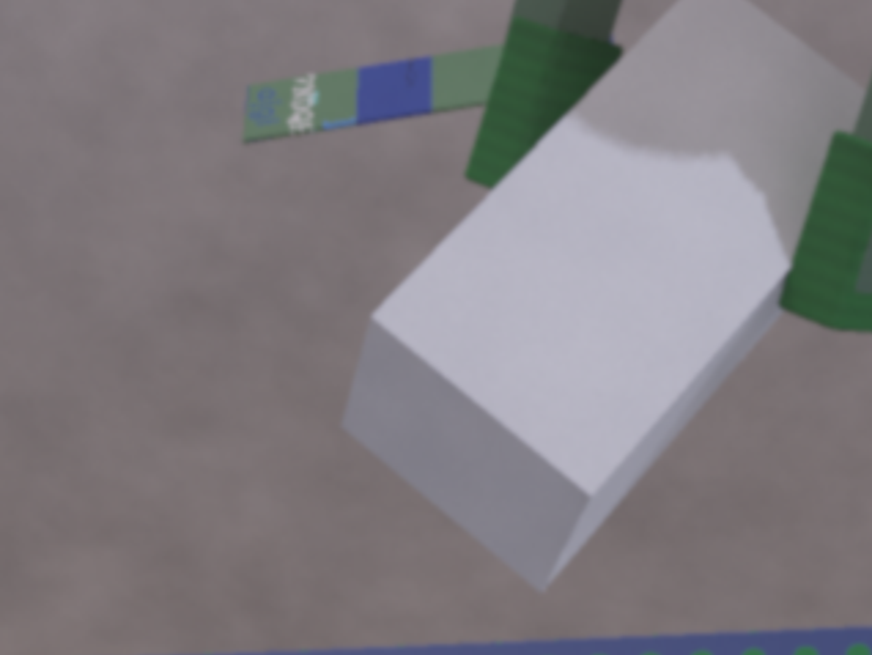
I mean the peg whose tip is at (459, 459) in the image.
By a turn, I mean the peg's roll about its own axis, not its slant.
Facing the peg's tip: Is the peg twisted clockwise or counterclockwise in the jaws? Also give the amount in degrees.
clockwise, 29°
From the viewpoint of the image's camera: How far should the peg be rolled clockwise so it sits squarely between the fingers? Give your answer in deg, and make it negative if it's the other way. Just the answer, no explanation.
-29
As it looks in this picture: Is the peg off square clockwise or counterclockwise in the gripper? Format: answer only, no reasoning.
clockwise
